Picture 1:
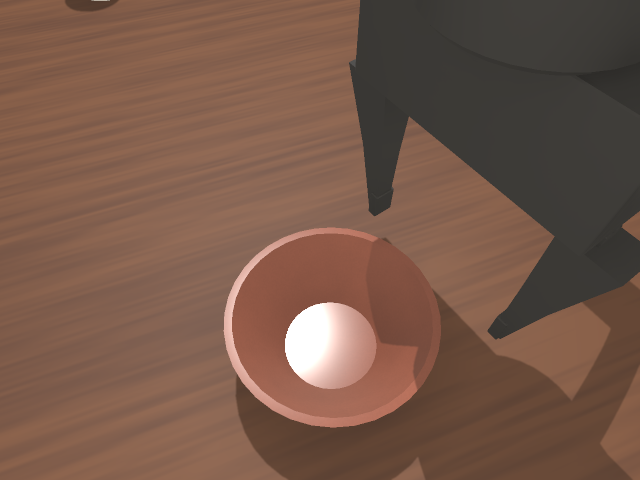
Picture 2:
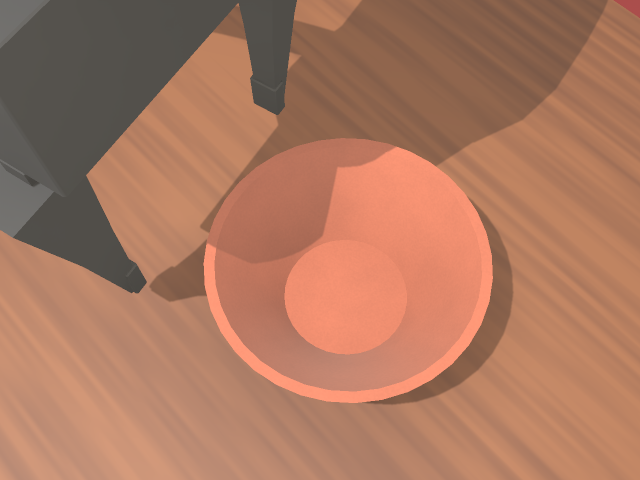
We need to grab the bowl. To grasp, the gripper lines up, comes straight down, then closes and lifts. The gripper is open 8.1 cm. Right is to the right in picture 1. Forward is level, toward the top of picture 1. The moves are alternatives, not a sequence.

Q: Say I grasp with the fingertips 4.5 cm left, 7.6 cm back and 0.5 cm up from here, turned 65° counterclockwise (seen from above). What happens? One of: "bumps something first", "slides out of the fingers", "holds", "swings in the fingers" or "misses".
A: slides out of the fingers

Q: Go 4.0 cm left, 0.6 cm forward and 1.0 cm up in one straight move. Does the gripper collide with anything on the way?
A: Yes

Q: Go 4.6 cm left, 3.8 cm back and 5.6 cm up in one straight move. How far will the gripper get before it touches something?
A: All the way

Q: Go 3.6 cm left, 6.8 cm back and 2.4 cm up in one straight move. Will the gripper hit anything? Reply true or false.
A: true
